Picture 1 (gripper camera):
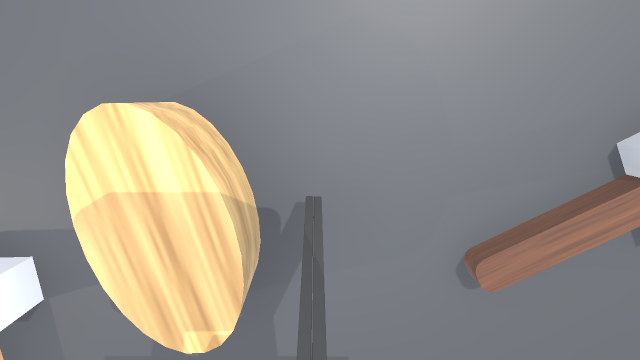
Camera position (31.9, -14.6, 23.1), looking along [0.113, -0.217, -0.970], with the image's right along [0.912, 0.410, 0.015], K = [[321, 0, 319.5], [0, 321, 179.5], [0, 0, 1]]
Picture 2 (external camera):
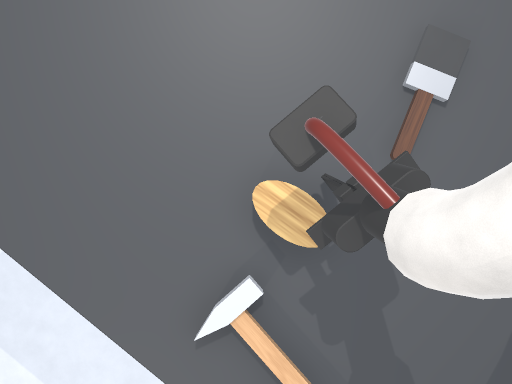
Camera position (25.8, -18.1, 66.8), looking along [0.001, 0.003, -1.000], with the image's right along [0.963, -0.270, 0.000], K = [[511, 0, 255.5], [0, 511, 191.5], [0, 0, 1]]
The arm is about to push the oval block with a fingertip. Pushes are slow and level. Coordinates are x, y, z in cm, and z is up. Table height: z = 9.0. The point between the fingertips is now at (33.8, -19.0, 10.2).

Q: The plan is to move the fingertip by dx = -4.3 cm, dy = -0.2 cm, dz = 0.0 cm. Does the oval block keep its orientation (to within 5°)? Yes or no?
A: No
